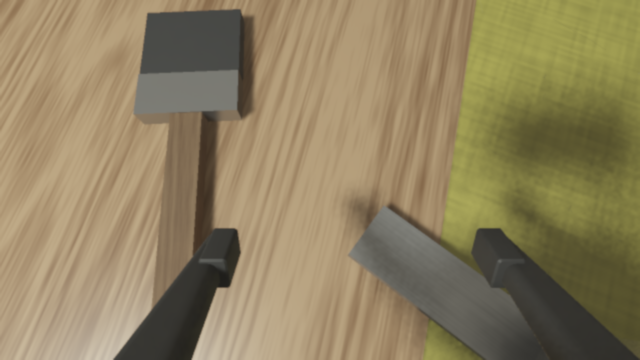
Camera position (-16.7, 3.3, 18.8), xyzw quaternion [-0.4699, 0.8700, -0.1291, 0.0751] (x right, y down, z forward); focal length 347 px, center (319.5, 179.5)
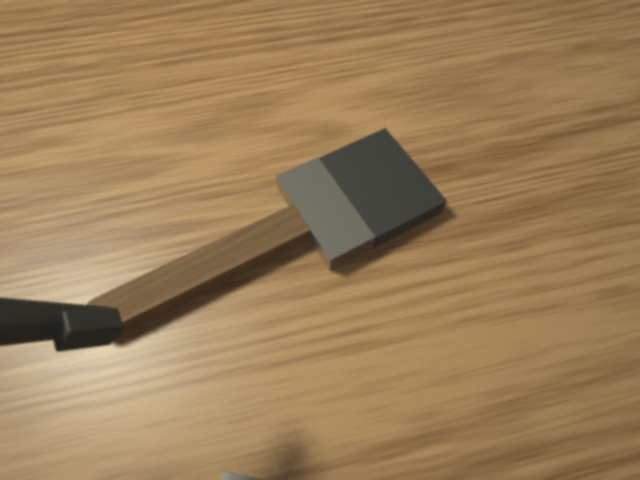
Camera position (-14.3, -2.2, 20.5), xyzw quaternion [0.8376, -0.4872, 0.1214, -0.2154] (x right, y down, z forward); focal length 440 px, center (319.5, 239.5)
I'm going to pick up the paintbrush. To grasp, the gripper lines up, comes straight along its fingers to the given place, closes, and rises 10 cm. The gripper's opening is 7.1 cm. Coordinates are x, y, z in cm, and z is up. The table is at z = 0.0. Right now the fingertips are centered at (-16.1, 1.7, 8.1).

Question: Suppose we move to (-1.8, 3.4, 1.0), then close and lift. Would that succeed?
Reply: Yes.

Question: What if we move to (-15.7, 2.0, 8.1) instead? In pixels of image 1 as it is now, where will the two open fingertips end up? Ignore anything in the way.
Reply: (226, 235) and (458, 234)

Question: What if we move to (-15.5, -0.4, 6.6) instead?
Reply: (291, 201) and (490, 201)
